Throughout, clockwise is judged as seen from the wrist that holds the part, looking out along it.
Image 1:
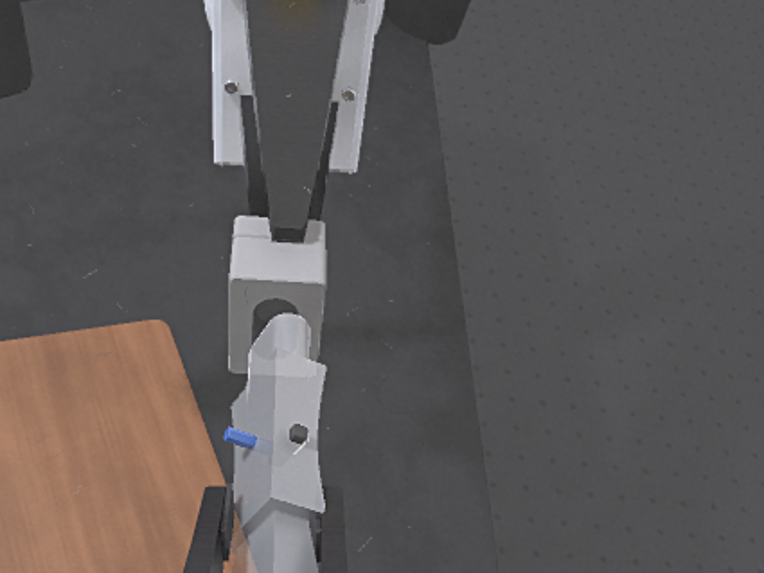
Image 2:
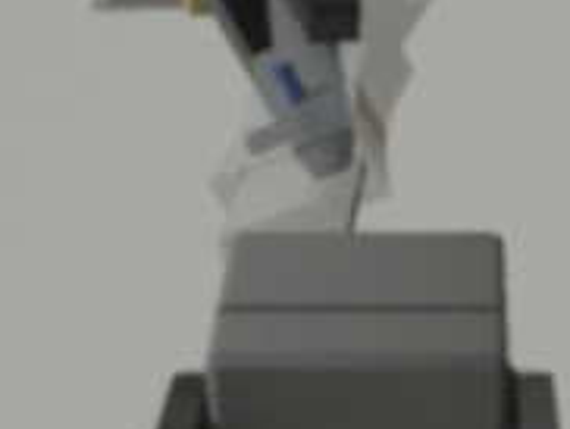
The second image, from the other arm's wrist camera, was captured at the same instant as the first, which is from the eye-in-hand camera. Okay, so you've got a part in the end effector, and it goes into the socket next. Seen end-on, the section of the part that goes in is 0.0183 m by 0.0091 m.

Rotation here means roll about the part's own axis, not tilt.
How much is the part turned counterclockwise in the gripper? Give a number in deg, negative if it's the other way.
-30
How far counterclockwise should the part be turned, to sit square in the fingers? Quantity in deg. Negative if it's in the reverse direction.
+30
